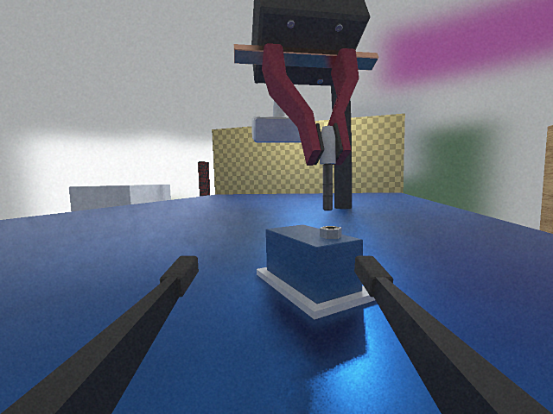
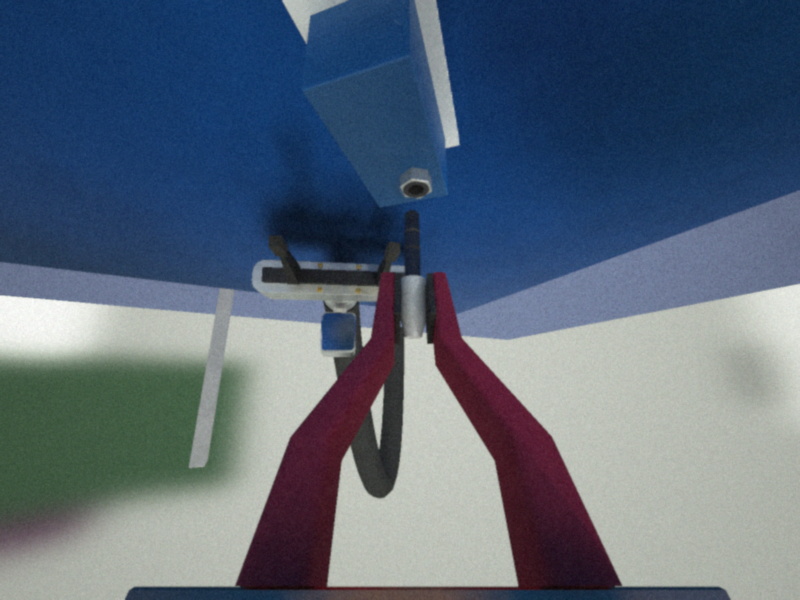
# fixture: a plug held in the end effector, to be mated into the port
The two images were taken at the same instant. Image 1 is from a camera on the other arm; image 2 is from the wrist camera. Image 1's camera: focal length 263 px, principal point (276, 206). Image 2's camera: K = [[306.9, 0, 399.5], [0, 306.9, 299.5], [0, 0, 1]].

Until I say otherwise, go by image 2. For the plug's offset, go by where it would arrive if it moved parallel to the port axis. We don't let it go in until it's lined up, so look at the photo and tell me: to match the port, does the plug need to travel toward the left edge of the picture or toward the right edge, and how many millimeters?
Toward the right edge, 1.9 mm
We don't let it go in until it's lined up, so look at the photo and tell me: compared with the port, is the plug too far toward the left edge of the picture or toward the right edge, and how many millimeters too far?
Toward the left edge, 1.9 mm
